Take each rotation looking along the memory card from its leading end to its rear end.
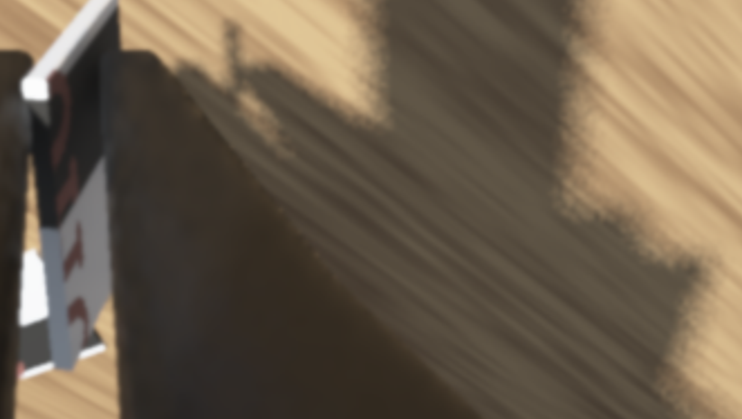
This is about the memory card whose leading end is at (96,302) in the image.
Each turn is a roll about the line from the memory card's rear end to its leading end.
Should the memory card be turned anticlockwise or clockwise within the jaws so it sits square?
Clockwise

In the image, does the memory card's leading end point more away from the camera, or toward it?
Away
